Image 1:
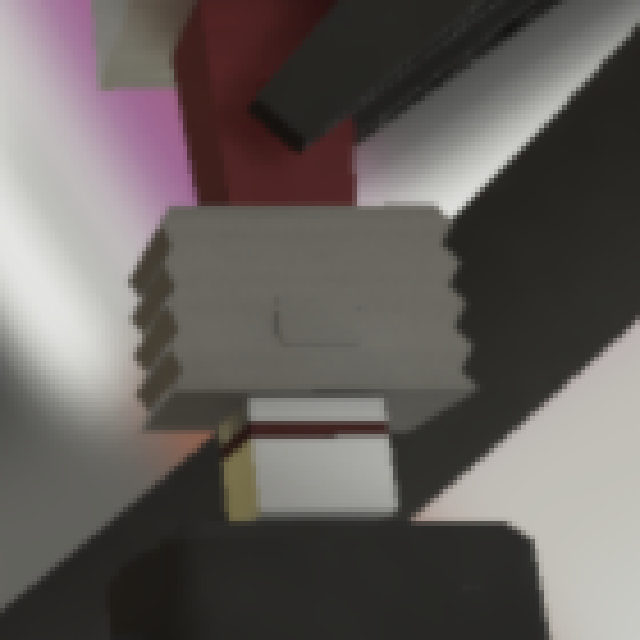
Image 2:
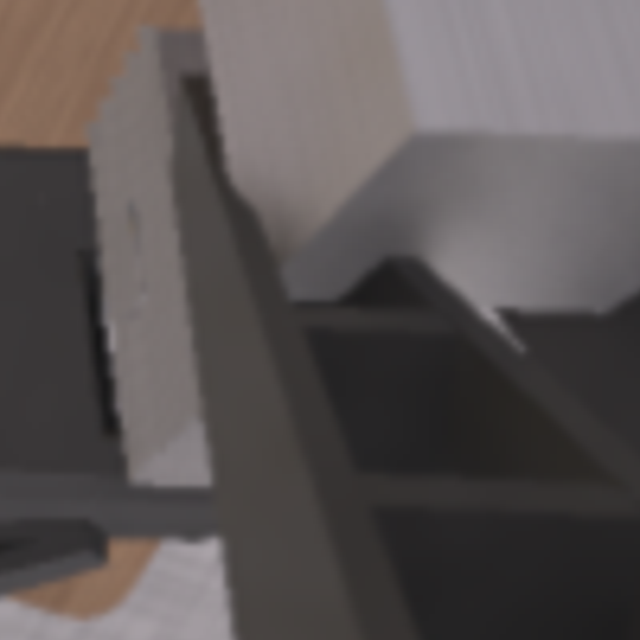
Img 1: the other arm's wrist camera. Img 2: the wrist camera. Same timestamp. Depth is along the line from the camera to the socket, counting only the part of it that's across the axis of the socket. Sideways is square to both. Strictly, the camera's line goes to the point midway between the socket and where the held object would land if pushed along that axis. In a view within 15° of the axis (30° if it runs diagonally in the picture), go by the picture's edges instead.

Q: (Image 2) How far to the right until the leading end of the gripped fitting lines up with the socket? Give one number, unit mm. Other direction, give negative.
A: +0.9

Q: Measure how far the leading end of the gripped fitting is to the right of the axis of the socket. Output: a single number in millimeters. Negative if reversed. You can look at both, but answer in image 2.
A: -0.9

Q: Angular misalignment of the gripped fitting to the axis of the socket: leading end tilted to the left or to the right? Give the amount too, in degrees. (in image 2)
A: 0.0°

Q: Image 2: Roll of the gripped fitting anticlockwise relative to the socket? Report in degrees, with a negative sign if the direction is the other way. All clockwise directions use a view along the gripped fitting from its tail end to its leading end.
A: 0.0
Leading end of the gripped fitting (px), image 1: (310, 523)
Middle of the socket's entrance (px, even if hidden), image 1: (307, 555)
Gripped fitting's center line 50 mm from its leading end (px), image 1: (269, 158)
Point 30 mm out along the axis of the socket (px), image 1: (282, 327)
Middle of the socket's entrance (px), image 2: (158, 343)
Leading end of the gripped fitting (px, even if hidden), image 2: (160, 336)
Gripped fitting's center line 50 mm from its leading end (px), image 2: (323, 153)
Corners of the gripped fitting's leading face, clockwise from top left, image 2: (100, 262), (200, 266), (224, 414), (117, 409)
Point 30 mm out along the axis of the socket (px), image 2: (243, 249)
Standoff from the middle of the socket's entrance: 3.9 mm
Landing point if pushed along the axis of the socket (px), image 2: (150, 347)
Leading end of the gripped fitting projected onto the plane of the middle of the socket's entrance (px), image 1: (313, 554)
